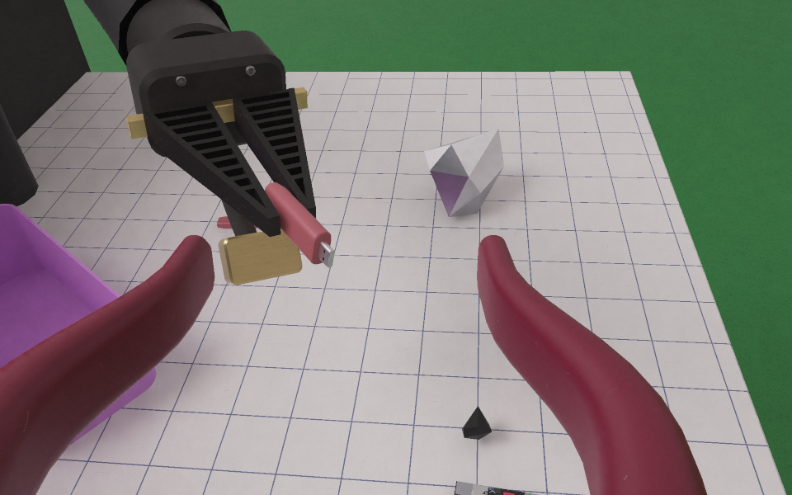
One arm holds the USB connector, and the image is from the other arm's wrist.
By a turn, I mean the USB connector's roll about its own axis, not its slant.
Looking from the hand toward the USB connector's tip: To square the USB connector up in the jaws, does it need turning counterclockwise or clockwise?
Clockwise

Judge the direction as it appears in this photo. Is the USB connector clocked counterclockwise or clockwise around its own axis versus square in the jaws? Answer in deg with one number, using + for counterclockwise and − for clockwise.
-9
